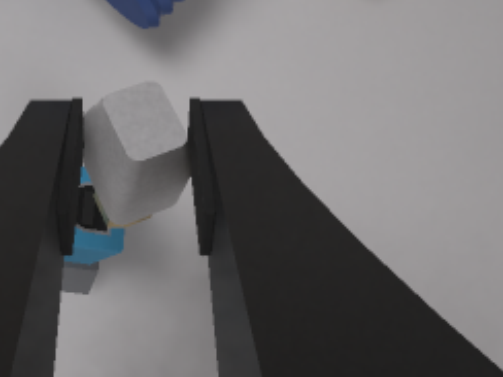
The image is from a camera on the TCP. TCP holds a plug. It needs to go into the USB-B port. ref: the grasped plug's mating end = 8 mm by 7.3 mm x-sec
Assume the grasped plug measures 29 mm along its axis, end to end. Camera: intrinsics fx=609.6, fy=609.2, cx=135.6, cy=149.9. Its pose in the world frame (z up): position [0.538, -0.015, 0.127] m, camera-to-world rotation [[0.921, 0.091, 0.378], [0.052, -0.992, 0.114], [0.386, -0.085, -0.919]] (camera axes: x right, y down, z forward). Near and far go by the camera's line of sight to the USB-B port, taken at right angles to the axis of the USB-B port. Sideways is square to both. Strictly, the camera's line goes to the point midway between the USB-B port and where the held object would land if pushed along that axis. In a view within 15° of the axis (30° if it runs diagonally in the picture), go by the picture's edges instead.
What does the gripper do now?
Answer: Tilt the plug's tail end 16° toward the bottom of the picture and 10° away from the viewer, pivoting on its leading end. Turn it 26° clockwise, as seen from its tail end. Shift the plug 2 mm toward the top of the picture and 2 mm away from the viewer. Then guide it straight in.

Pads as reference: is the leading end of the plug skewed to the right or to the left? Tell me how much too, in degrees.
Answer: Left, 7°

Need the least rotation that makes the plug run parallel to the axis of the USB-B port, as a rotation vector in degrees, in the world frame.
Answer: [8, 16, -4]

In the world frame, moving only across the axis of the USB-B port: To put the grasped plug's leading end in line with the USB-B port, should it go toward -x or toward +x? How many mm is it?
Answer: 0 mm

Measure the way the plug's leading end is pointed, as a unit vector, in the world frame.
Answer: [0.26, -0.34, -0.90]

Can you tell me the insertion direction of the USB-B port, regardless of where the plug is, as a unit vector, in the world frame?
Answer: [-0.02, -0.21, -0.98]
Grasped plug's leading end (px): (120, 204)
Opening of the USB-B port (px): (90, 207)
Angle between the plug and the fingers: 65°
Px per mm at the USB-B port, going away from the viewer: 4.9
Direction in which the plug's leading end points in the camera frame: [-0.12, 0.44, 0.89]
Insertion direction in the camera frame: [-0.41, 0.29, 0.87]

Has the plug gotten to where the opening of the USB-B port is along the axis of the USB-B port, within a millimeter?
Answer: No
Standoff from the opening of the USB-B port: 15 mm
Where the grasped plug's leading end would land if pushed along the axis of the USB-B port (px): (89, 221)
